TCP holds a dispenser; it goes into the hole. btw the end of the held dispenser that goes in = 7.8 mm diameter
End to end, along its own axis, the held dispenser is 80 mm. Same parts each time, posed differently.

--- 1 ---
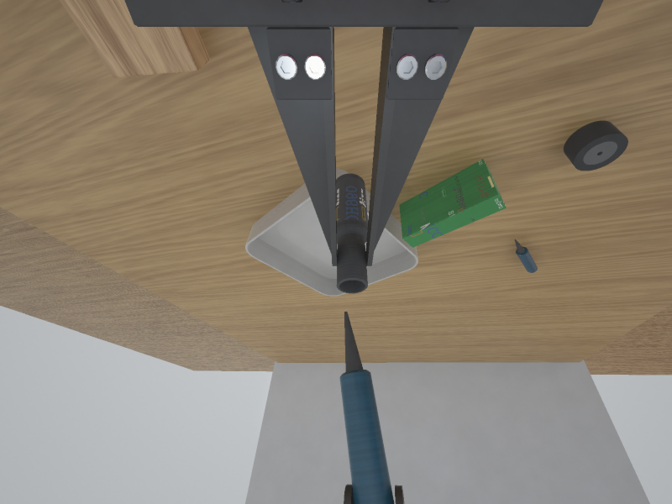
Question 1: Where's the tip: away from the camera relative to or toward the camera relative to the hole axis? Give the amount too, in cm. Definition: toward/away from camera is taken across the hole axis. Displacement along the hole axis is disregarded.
Away, 0.33 cm

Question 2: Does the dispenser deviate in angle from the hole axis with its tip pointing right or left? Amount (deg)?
Left, 7 deg

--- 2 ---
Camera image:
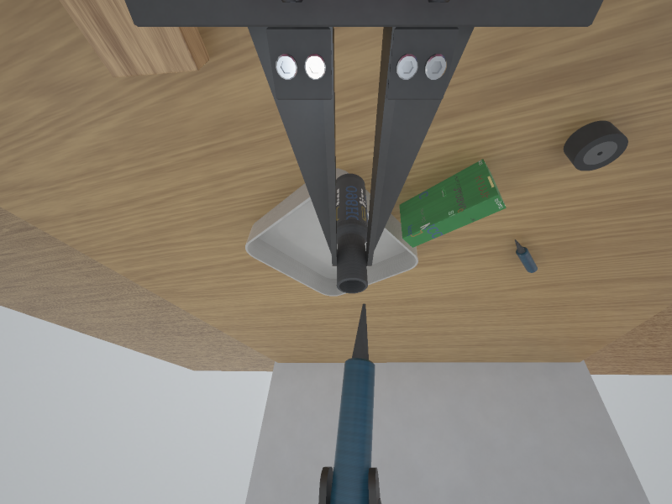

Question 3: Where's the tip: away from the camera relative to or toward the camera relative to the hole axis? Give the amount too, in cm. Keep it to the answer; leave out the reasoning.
Away, 0.52 cm

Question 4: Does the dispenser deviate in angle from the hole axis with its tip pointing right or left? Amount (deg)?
Right, 7 deg

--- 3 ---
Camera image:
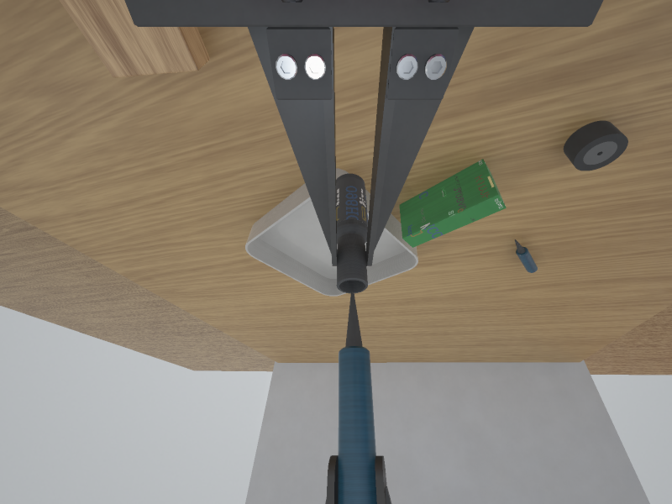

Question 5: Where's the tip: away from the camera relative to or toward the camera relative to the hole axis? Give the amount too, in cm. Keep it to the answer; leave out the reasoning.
0.00 cm

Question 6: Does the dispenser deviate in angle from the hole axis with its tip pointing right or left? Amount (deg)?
0 deg

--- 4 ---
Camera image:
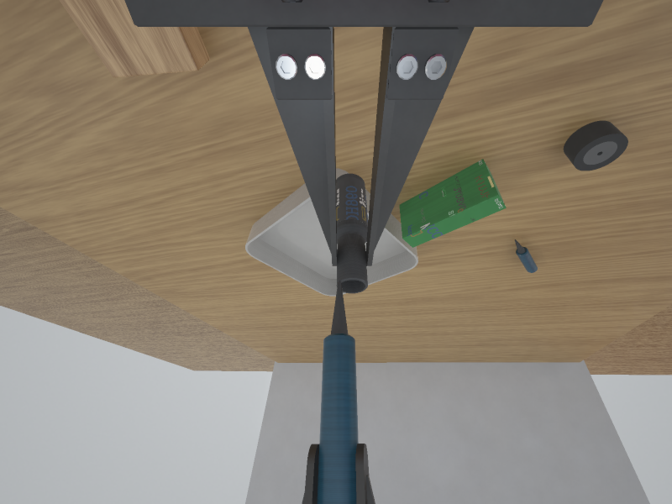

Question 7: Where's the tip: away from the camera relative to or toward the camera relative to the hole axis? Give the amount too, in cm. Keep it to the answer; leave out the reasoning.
Toward, 0.56 cm

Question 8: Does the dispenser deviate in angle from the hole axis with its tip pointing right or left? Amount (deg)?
0 deg

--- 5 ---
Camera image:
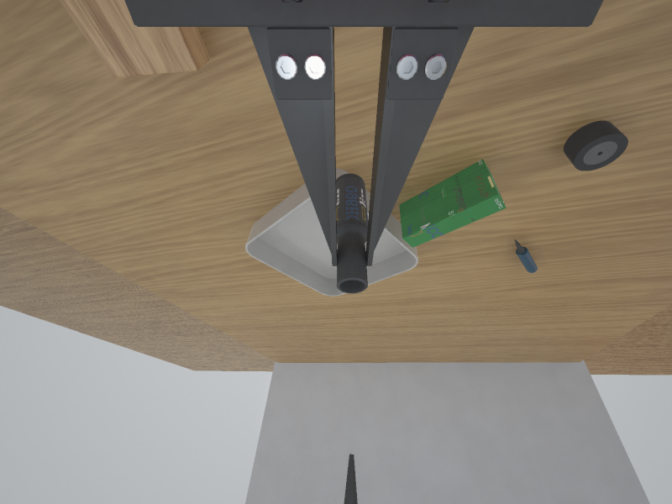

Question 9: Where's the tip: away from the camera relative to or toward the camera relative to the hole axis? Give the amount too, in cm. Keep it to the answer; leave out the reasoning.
Away, 0.01 cm

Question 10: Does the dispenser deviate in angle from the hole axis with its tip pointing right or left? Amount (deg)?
Right, 3 deg

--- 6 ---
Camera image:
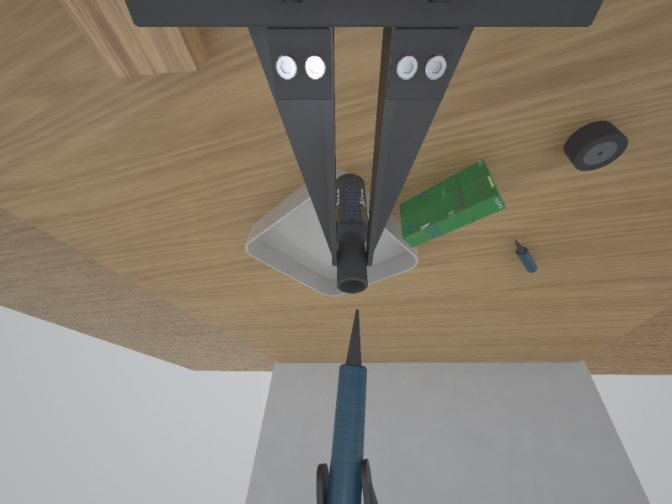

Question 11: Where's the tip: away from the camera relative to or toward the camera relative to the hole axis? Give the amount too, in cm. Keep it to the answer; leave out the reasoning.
Away, 1.36 cm

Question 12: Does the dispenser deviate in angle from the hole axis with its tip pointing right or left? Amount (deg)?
Right, 6 deg

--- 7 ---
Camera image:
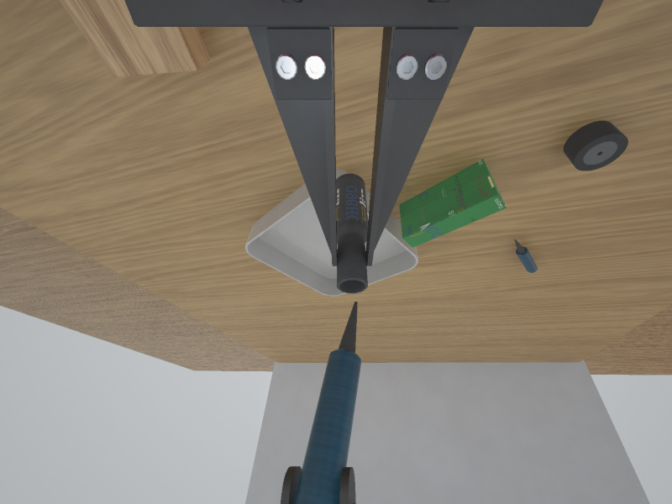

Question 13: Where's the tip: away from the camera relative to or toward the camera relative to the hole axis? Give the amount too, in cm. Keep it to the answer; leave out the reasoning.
Away, 0.07 cm

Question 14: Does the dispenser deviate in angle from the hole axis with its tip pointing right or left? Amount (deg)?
Right, 11 deg

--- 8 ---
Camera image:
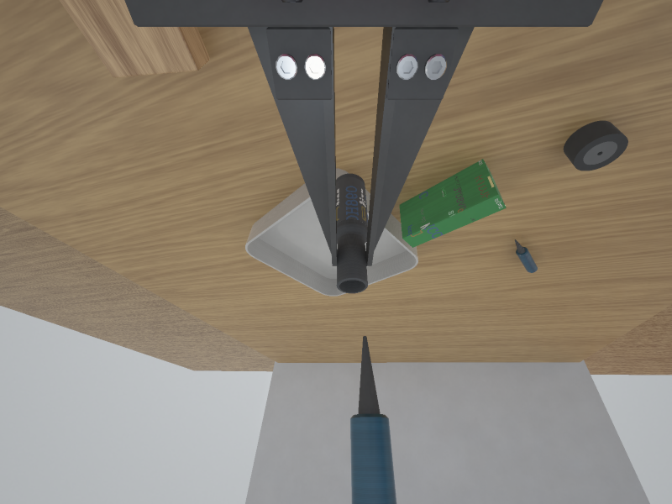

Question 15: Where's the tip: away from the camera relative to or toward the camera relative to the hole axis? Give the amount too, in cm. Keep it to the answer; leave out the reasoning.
Toward, 0.85 cm

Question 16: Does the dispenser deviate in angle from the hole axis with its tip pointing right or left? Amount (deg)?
0 deg
